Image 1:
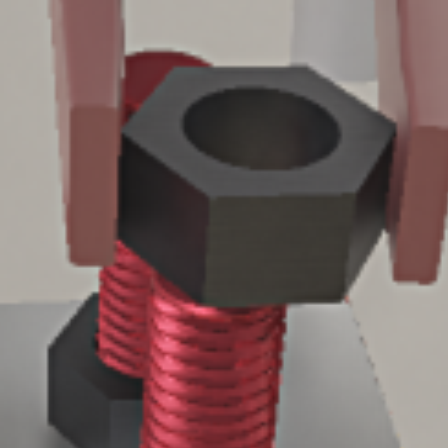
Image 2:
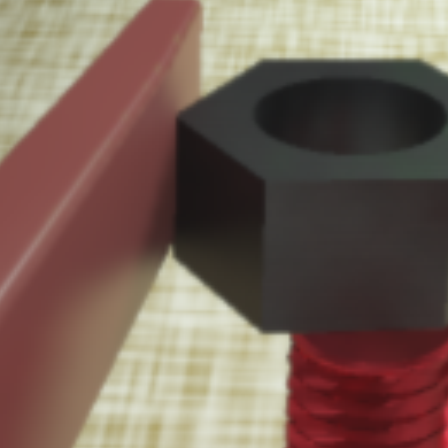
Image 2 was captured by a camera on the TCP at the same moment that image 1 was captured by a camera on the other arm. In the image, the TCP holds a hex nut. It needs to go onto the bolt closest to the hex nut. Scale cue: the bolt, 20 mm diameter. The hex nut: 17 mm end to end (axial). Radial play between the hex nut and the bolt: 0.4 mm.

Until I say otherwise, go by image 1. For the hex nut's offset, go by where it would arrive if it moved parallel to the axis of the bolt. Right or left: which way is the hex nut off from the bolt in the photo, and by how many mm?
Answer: Right, 4.1 mm
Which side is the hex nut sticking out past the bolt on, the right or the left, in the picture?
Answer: right
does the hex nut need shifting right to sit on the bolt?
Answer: no
